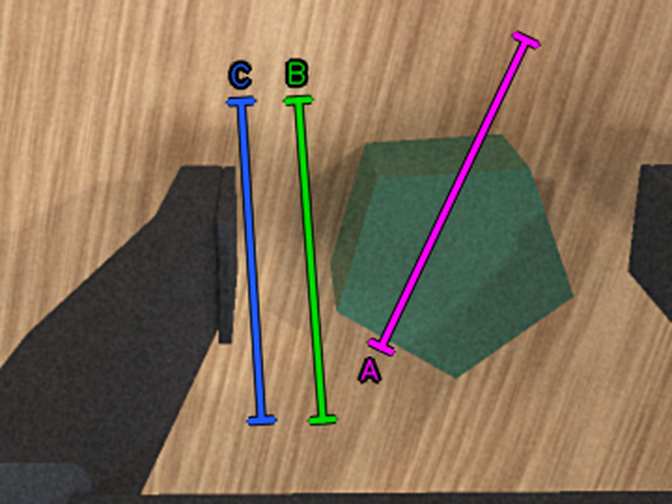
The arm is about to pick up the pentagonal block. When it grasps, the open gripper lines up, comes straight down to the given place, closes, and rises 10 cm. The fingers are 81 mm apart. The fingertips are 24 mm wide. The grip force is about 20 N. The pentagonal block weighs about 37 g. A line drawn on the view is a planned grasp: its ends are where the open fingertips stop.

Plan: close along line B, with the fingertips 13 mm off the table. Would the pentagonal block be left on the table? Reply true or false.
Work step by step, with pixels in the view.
Open fingertips: (298, 100) and (322, 419)
Way in: clear.
The fingers overlap it by 9 mm from their tips.
They only catch its edge, so the first finger pushes it aside.
Answer: true
